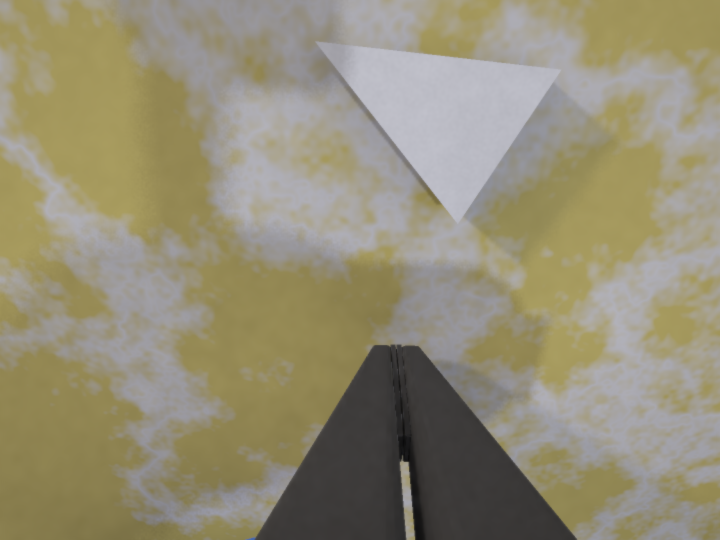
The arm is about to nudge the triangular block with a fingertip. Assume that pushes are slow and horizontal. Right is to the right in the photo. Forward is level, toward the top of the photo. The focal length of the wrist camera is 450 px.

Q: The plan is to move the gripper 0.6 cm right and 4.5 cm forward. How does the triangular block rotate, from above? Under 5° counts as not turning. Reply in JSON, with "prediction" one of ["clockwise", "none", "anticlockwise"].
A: {"prediction": "anticlockwise"}

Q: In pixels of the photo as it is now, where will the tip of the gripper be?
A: (433, 169)

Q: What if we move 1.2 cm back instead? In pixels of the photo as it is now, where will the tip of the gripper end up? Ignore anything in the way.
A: (393, 395)

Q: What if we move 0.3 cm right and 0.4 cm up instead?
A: (409, 367)
